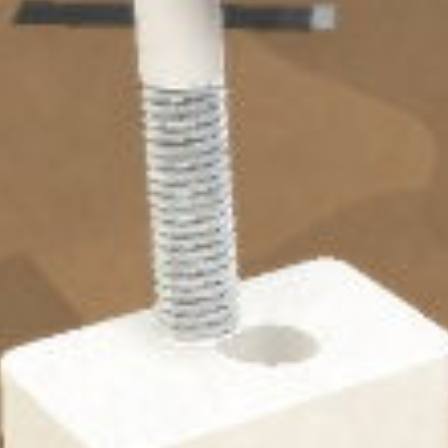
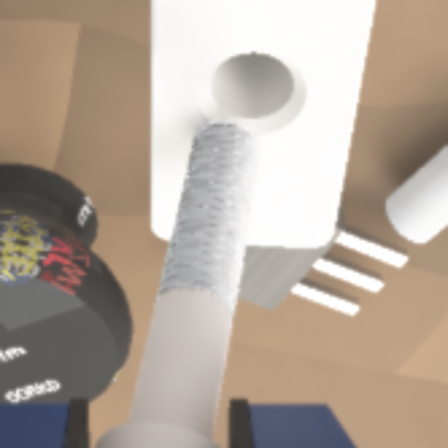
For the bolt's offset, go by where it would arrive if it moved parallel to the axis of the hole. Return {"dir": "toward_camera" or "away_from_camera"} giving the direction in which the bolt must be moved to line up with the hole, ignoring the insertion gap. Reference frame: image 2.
{"dir": "toward_camera"}
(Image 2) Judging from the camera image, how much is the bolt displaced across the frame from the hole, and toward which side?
2.5 mm toward the left
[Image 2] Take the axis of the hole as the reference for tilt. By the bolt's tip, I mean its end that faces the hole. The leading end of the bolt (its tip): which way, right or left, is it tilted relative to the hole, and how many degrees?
Right, 6.0°
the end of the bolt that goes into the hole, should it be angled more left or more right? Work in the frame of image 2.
left
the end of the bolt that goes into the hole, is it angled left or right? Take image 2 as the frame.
right
